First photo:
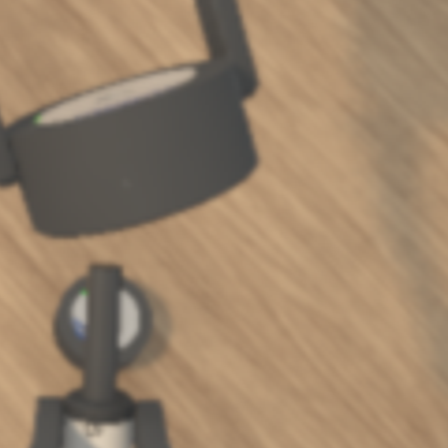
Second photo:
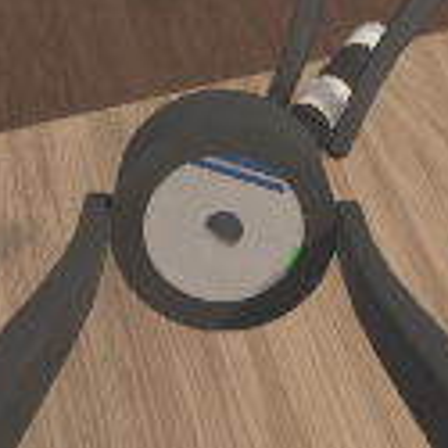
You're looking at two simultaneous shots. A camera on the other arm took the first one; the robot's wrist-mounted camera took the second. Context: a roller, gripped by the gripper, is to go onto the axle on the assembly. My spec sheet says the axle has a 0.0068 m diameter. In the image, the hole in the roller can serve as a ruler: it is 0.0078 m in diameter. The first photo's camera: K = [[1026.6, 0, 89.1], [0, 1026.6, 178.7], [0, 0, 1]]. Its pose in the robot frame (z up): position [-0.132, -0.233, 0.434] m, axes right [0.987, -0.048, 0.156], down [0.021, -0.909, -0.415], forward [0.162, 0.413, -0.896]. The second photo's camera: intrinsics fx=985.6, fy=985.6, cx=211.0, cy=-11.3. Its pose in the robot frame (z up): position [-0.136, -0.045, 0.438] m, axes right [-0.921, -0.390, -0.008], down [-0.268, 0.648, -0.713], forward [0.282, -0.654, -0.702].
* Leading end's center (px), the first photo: (145, 194)
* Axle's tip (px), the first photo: (105, 266)
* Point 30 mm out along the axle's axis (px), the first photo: (112, 105)
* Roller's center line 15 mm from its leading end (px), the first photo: (122, 119)
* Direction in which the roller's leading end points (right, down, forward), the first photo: [0.29, 0.94, 0.20]
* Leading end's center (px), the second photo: (221, 186)
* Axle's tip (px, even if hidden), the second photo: (272, 170)
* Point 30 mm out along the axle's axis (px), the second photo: (229, 224)
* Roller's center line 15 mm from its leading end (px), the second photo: (223, 218)
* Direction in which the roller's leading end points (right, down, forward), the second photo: [-0.01, -0.23, 0.97]
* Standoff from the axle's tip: 13.5 mm
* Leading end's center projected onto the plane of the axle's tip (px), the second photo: (241, 164)
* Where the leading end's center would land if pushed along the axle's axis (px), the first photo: (142, 265)
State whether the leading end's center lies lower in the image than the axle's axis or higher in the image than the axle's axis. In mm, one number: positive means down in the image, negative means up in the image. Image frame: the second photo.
-0.4
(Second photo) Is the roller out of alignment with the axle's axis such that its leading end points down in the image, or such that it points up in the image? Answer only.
Up
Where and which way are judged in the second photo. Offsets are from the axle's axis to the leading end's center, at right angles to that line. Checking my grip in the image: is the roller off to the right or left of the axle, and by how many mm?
Left, 7.4 mm
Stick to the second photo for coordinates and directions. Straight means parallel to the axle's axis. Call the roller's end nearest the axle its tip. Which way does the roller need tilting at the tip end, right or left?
Right
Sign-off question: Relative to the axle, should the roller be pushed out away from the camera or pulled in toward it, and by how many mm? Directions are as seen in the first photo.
In toward the camera, 2.6 mm
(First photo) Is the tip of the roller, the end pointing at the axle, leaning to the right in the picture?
Yes
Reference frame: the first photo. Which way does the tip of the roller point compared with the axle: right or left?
Right
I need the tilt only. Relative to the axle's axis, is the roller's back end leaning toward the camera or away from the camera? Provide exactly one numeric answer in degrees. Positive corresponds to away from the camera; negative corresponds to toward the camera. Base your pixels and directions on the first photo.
-6
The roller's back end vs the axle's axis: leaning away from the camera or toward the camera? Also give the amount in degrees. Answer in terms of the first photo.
Toward, 6°
